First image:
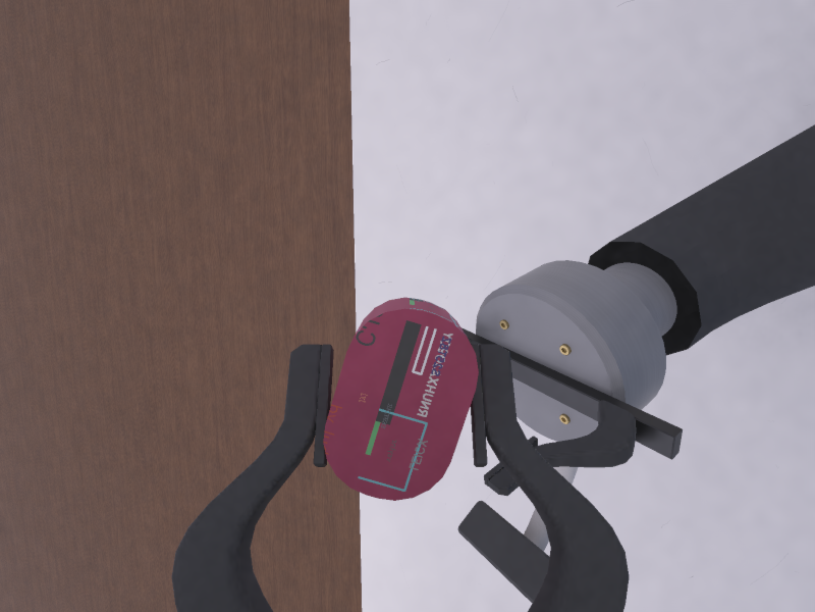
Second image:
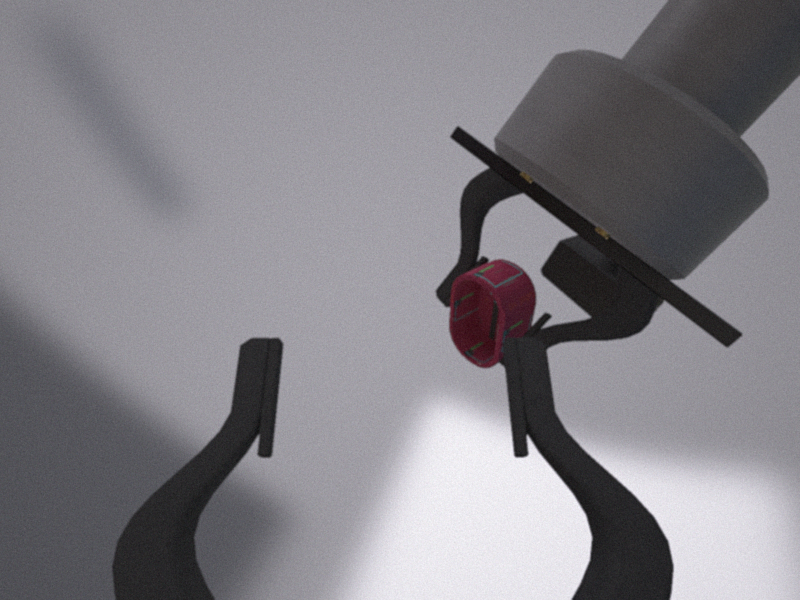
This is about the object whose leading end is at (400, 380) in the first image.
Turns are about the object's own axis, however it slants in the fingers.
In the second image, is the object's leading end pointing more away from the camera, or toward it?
toward

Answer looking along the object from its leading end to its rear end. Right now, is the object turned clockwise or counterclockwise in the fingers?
counterclockwise
